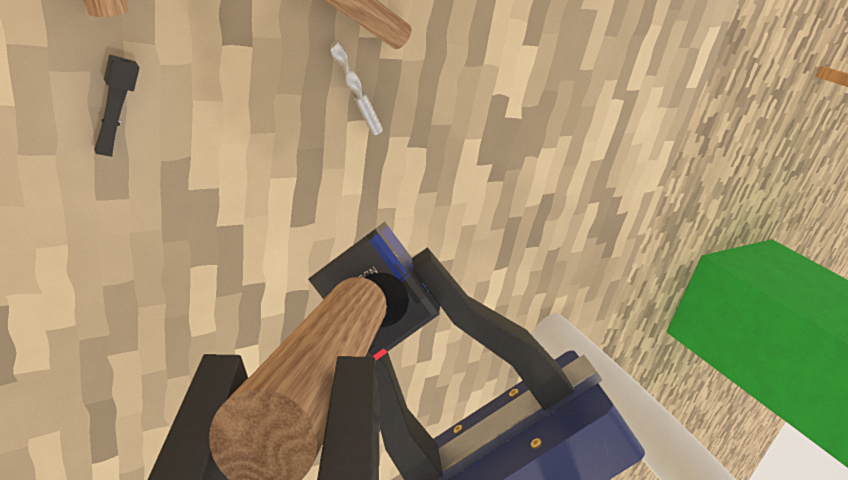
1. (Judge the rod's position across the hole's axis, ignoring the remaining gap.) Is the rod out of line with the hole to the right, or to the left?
left
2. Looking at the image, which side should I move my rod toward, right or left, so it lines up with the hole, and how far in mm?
Right, 7.4 mm
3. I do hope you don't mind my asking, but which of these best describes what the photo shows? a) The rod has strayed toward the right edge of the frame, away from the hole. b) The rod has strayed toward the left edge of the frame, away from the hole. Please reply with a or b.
b
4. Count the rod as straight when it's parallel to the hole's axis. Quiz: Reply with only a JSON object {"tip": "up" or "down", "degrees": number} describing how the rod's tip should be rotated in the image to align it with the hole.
{"tip": "down", "degrees": 2}
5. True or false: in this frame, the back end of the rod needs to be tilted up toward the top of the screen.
True
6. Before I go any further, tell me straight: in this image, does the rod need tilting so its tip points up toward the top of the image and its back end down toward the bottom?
No
